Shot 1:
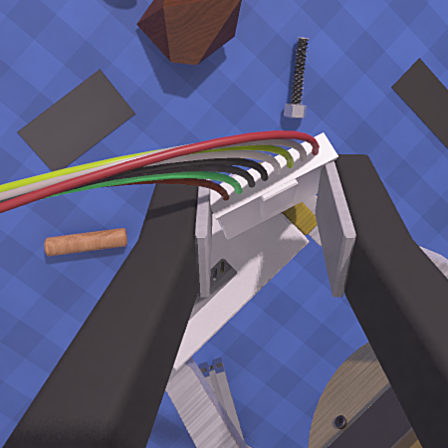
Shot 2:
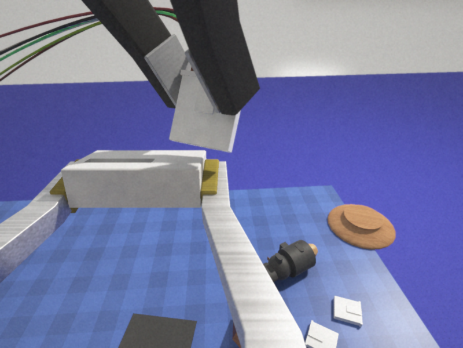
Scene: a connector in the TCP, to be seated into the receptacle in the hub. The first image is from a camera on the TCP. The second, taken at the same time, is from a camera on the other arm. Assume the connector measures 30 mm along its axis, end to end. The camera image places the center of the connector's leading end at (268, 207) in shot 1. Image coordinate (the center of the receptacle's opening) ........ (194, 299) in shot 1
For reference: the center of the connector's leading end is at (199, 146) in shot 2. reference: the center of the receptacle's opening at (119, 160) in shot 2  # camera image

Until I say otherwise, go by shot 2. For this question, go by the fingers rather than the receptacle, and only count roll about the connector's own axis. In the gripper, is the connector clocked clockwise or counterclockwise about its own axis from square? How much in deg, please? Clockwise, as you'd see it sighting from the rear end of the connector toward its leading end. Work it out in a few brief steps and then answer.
Across its leading end, its midline runs from (171, 140) to (230, 152)
Square in the fingers, that would run from (180, 143) to (222, 150)
So it's rolled about 27° counterclockwise
So: 27° counterclockwise
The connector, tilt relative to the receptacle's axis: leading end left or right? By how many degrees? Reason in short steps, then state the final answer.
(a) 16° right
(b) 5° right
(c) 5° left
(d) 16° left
Leading end at (199, 146)
10 mm back along its center line: (204, 122)
If it were straight, that would be at (198, 122)
The difference has a component of 6.8 px right
At about 2.39 px/mm, that's 6.8 / 2.39 = 2.8 mm
Its rear end leans asin(2.8 / 10) = 16° that way, so its leading end points left
So: d
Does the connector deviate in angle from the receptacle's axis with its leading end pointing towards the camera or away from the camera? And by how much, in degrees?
14° towards
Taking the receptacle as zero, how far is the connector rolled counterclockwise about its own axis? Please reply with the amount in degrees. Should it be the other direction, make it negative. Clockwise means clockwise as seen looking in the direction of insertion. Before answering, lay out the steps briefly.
Across its leading end, its midline runs from (171, 140) to (230, 152)
Matched to the receptacle, that would run from (168, 139) to (231, 153)
So it's rolled about 17° clockwise
So: -17
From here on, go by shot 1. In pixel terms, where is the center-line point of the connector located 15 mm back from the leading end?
(269, 192)
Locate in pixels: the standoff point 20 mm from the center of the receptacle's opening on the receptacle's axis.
(189, 327)
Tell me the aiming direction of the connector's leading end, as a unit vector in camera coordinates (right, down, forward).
[0.06, 0.34, 0.94]
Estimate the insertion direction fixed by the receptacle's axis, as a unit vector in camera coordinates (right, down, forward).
[0.00, -0.02, 1.00]
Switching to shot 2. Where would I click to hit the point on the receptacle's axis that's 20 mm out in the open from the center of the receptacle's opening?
(112, 110)
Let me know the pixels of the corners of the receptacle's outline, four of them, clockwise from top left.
(82, 162), (90, 158), (155, 158), (151, 162)
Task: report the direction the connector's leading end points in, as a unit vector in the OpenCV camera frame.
[-0.21, 0.98, 0.03]
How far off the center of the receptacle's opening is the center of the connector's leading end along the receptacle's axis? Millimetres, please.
4.8 mm
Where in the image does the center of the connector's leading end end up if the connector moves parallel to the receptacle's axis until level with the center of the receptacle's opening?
(200, 157)
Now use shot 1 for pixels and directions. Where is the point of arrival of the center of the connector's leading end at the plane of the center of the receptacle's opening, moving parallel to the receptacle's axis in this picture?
(266, 205)
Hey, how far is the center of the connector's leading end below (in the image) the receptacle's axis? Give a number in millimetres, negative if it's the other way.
-26.2
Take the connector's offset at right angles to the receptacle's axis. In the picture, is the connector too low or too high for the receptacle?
It's too high in the picture.
